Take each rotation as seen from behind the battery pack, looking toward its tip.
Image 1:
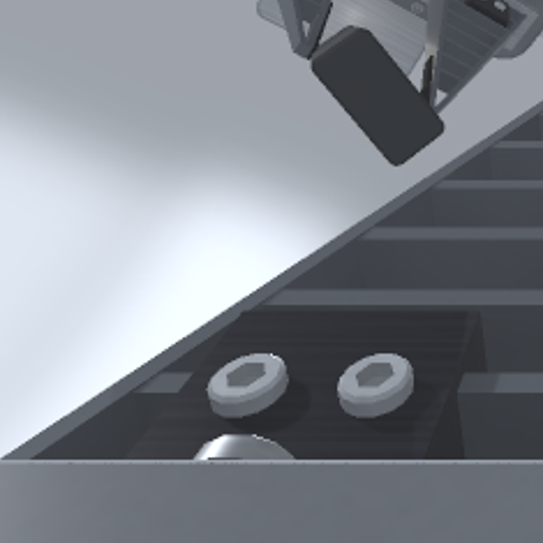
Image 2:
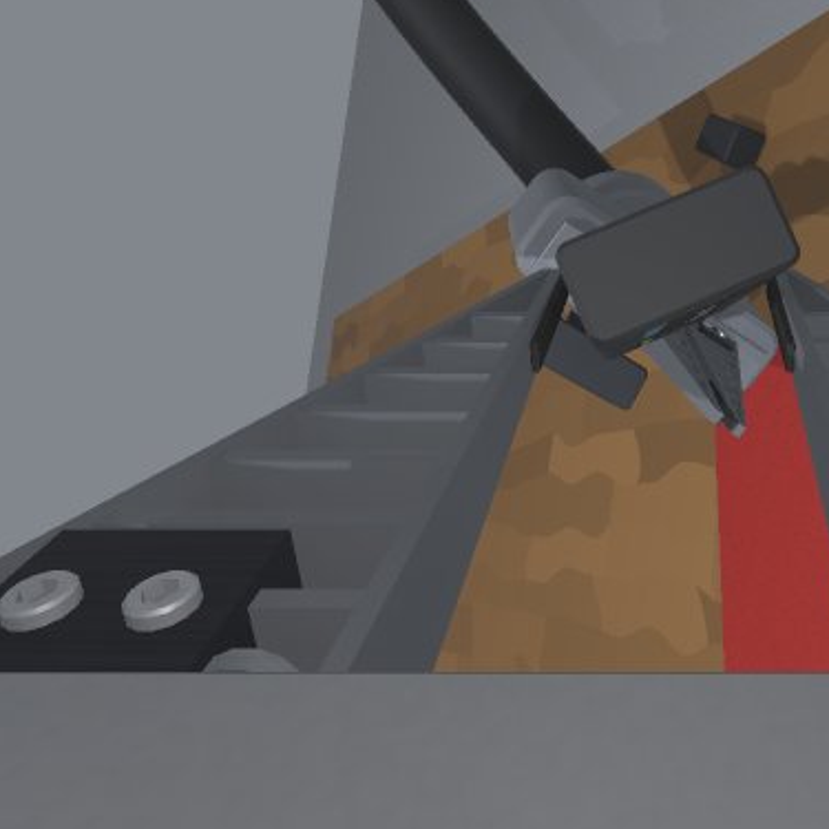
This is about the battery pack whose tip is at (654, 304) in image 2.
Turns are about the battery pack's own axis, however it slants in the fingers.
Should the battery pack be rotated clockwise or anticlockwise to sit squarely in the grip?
Clockwise
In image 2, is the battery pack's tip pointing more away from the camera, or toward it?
Away
